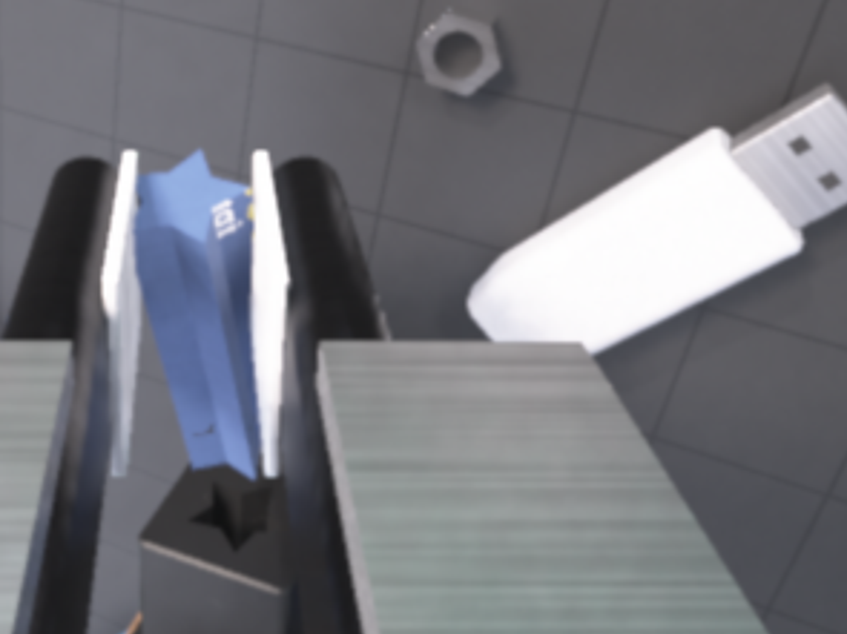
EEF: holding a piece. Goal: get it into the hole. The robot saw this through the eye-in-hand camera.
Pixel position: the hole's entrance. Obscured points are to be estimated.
[239, 513]
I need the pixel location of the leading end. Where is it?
[235, 436]
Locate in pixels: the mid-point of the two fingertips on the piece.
[195, 236]
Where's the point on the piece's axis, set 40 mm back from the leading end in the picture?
[188, 230]
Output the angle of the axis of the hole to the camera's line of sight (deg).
47°
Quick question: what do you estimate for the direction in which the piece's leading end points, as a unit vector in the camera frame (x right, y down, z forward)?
[0.15, 0.71, 0.69]
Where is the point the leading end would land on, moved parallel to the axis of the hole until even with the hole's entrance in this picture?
[233, 516]
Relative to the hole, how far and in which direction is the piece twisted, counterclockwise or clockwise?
It's twisted 25° counterclockwise.
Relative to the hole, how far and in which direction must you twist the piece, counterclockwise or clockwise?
Twist it 25° clockwise.
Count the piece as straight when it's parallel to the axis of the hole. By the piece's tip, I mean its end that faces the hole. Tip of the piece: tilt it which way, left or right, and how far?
8° to the left
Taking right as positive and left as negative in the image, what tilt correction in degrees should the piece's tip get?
-8°
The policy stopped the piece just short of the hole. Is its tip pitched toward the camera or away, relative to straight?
Its tip is pitched away from the camera.
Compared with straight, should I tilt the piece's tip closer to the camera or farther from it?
Closer to the camera.
